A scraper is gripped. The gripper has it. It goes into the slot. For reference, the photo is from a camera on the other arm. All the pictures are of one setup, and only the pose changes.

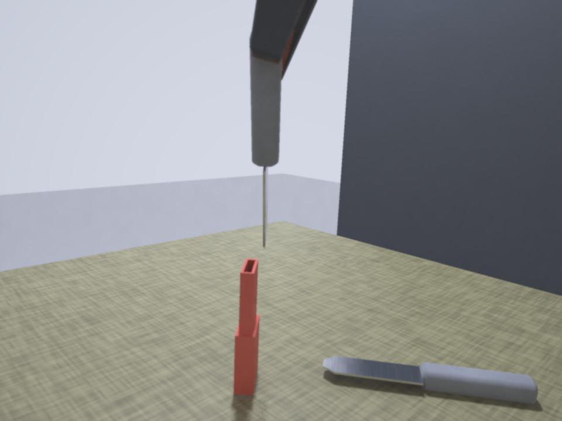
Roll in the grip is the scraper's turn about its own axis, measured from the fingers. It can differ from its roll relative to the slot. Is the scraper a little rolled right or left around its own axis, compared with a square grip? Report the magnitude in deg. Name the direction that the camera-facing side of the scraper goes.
right, 0.1°
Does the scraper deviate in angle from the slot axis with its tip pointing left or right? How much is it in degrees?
right, 1.8°
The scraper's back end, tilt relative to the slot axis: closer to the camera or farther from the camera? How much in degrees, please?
closer, 28.8°

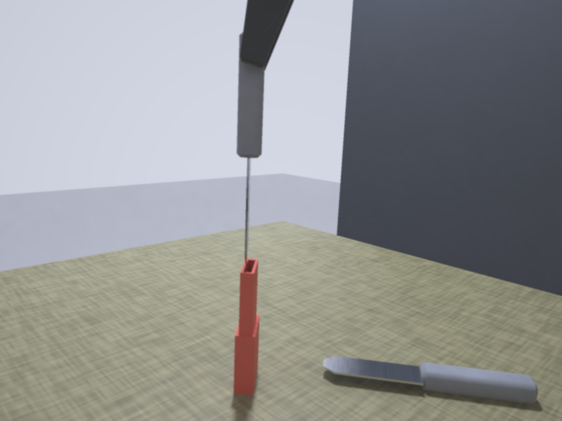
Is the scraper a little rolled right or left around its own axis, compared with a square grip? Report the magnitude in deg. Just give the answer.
0.0°
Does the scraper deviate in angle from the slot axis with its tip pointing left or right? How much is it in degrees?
0.0°
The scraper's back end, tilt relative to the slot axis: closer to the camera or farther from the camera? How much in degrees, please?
farther, 0.4°

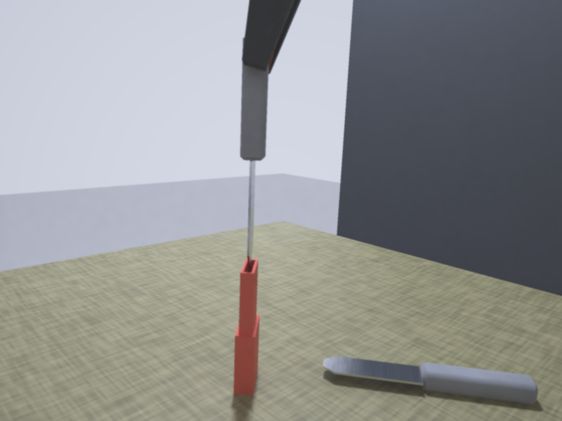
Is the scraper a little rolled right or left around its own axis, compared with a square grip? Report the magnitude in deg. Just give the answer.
0.0°
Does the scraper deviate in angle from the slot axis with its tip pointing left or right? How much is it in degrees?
0.0°
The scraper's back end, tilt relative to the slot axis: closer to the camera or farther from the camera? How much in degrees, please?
0.0°

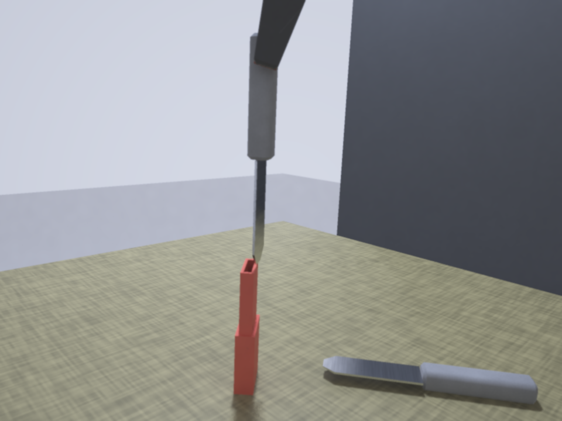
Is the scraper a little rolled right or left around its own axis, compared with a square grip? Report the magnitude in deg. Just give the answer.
left, 17.5°
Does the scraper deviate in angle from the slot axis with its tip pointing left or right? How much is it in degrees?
right, 0.2°
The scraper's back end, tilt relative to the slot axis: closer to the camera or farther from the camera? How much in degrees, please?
closer, 1.6°

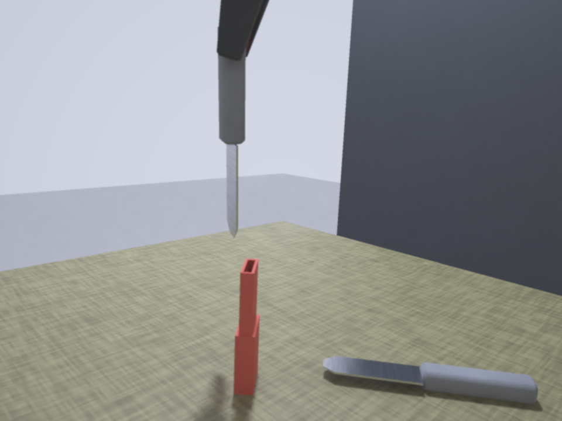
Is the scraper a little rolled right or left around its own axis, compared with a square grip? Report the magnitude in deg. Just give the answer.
right, 26.1°
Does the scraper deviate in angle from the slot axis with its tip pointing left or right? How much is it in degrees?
right, 1.1°
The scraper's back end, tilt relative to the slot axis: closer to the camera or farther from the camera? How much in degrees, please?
closer, 9.5°

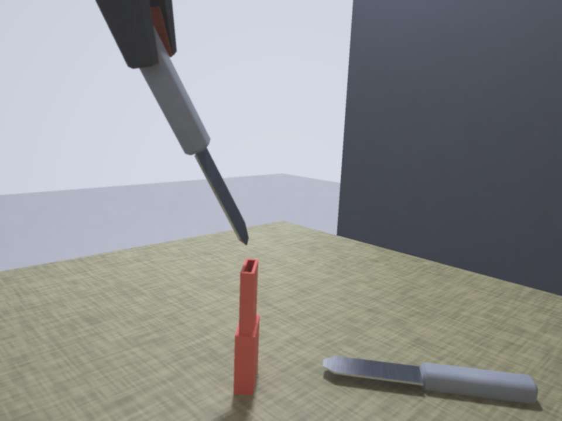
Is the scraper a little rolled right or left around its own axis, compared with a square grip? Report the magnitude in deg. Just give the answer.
right, 4.5°
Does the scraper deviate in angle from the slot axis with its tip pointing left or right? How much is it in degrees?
right, 26.0°
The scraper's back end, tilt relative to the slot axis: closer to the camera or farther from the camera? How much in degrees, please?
closer, 12.4°

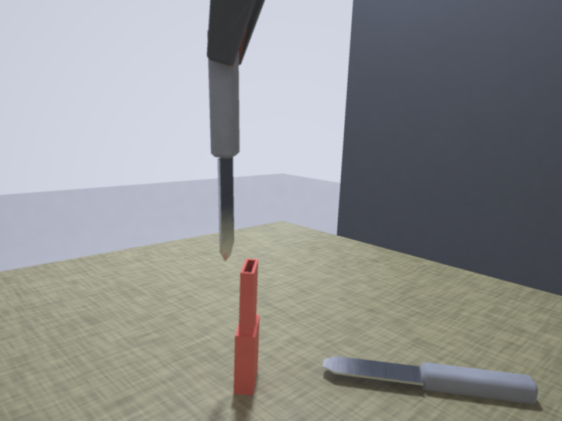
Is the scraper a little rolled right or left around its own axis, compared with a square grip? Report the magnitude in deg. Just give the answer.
left, 12.5°
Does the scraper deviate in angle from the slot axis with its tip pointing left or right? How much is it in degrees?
right, 1.9°
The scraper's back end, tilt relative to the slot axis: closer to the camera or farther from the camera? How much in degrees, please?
closer, 5.3°

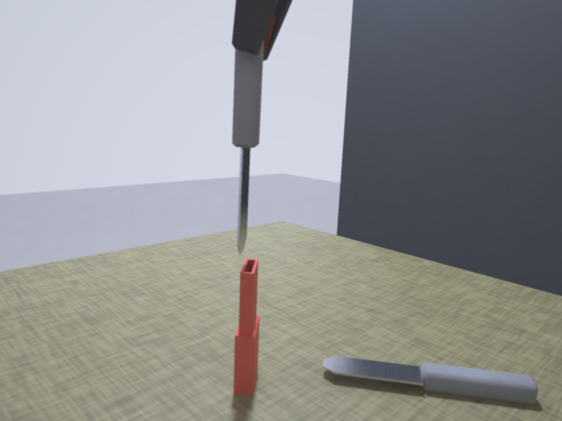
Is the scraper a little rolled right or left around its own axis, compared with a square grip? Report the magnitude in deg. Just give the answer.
0.0°
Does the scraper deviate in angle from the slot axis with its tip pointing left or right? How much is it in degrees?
left, 0.7°
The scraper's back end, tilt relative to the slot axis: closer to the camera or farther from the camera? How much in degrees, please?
closer, 0.9°
